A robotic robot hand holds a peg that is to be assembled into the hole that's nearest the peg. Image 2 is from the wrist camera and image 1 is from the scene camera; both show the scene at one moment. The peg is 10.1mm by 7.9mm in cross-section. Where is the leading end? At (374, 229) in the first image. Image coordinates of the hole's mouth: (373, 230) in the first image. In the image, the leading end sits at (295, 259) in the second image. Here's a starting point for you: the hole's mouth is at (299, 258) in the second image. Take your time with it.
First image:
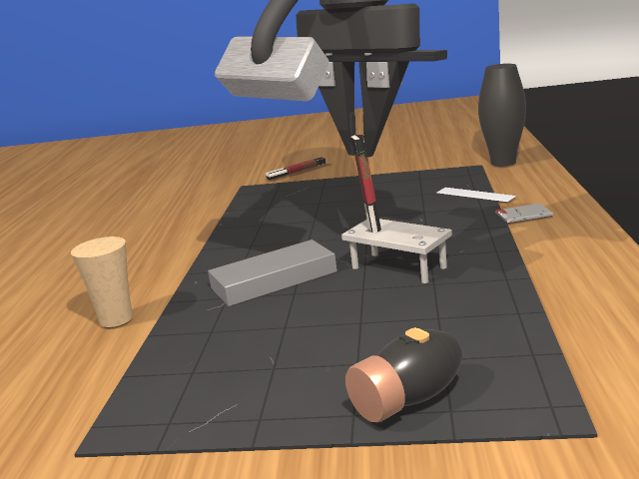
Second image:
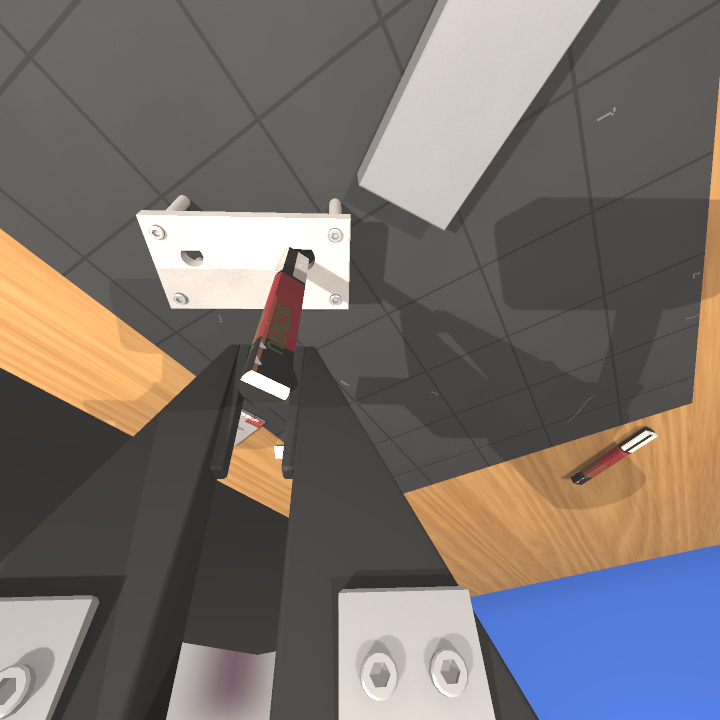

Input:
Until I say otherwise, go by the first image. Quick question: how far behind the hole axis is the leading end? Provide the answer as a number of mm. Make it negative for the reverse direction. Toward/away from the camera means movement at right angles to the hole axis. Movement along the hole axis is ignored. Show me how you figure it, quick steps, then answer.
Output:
The first image: leading end at (374, 229), hole at (373, 230)
The second image: leading end at (295, 259), hole at (299, 258)
Let g be the gap along the axis, d the offset away from the first image's camera, and s the offset to the right in the first image
s ≈ 1.2 mm
In the first image it looks 0.4 mm out along the axis: 0.93 g + 0.36 d = 0.4
In the second image it looks -1.4 mm across the axis (right is positive): 0.74 d - 0.67 s = -1.4
Solving: g = 0.7 mm, d = -0.8 mm
Answer: -0.8

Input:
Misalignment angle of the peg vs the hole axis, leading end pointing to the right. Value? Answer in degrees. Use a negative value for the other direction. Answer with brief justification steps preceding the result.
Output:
Leading end at (374, 229)
50 mm back along its center line: (363, 169)
If it were straight, that would be at (368, 166)
The difference has a component of 5.7 px to the left
At about 1.38 px/mm, that's 5.7 / 1.38 = 4.1 mm
Its tail end leans asin(4.1 / 50) = 5° that way, so its leading end points to the right
Answer: 5

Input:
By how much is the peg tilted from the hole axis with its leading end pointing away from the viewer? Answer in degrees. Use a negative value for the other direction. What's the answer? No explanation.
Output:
6

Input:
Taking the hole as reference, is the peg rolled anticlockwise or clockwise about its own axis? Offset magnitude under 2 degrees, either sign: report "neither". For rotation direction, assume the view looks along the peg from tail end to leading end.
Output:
clockwise
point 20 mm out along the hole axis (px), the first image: (370, 205)
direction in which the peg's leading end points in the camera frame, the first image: [0.20, 0.87, 0.44]
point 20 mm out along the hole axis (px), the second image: (295, 286)
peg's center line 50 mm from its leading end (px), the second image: (279, 326)
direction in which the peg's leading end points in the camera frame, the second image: [-0.06, -0.58, 0.82]
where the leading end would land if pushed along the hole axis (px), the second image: (295, 258)
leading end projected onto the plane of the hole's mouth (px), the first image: (374, 230)
